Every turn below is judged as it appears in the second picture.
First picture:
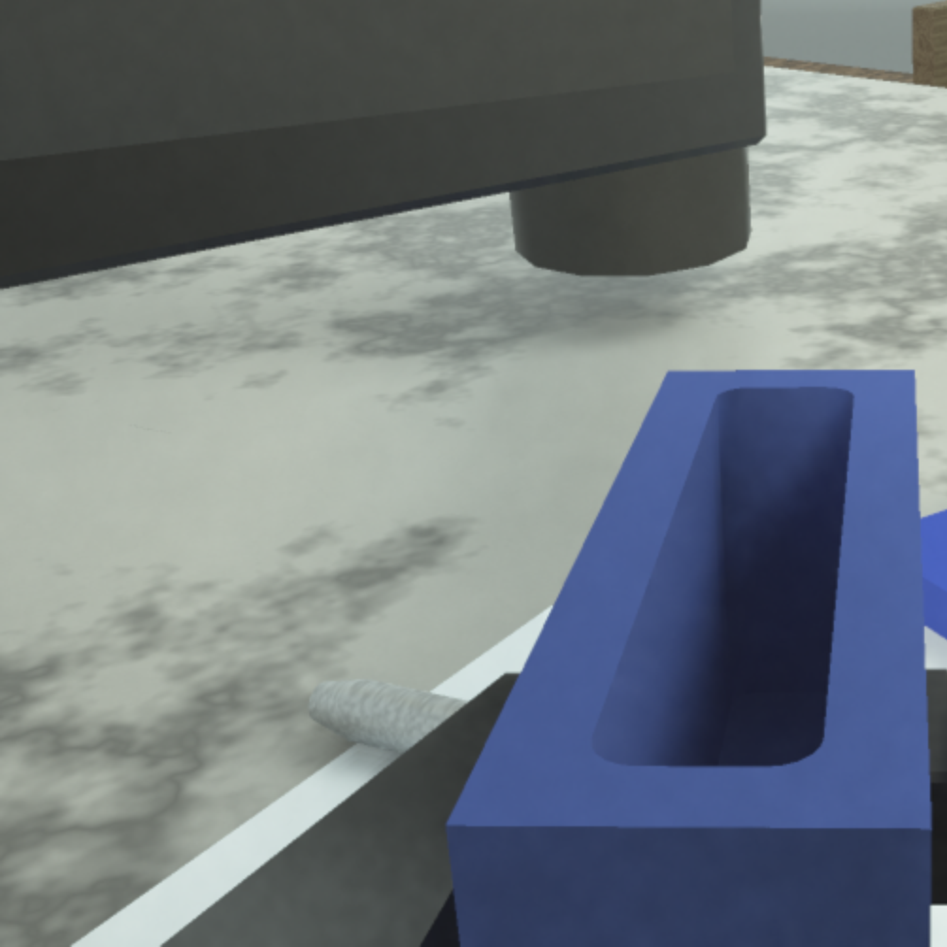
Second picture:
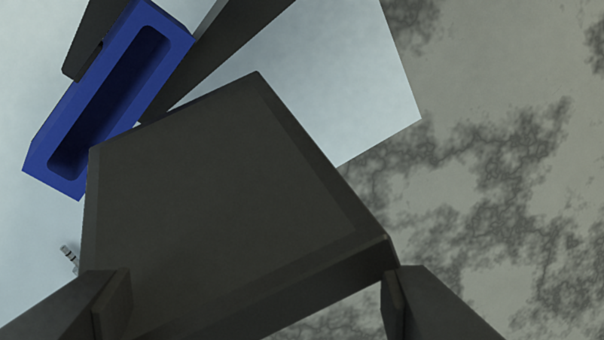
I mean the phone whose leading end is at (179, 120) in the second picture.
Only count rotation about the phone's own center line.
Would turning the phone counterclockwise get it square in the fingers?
no

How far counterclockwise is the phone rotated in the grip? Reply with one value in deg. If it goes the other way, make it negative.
20
